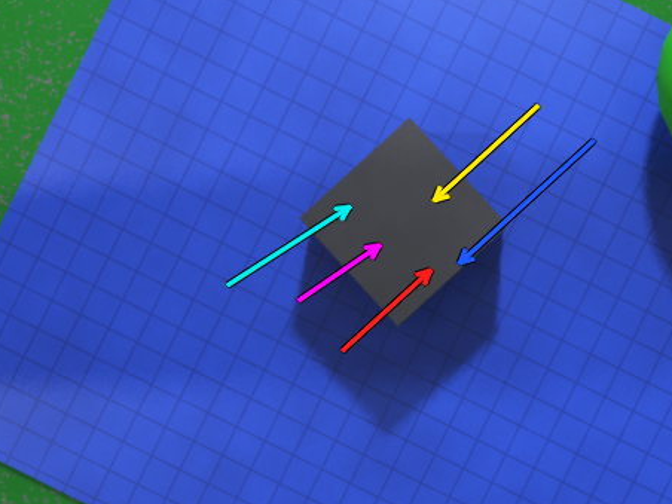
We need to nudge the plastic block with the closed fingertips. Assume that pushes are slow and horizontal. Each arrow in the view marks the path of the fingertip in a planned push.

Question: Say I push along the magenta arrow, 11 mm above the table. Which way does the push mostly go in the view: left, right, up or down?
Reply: right

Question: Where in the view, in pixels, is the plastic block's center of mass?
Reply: (405, 225)

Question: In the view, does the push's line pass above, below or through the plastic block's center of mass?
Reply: Through it

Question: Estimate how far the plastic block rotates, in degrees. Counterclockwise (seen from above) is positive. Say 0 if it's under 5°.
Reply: 0
